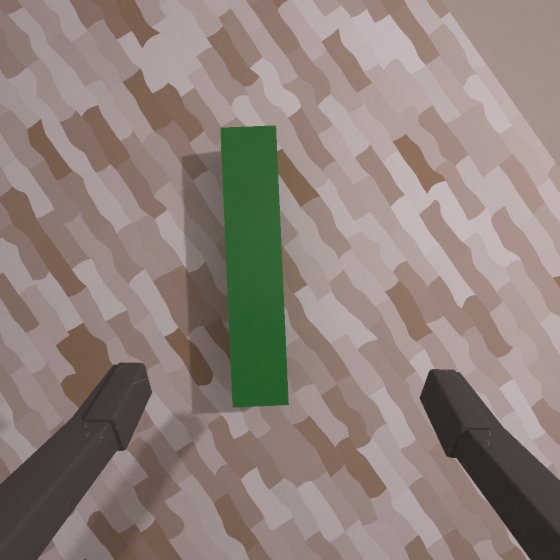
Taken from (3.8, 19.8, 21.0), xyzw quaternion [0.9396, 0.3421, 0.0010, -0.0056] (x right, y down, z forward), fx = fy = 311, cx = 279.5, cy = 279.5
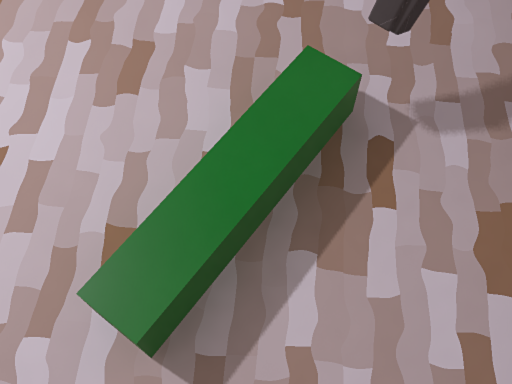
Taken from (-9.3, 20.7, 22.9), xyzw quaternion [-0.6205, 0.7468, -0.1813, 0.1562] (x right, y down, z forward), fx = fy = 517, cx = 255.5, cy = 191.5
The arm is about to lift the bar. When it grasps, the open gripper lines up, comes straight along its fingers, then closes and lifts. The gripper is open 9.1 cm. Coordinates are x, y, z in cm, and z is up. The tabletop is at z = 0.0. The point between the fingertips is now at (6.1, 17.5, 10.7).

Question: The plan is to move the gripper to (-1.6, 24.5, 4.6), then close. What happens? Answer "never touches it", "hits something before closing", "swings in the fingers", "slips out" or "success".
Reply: never touches it
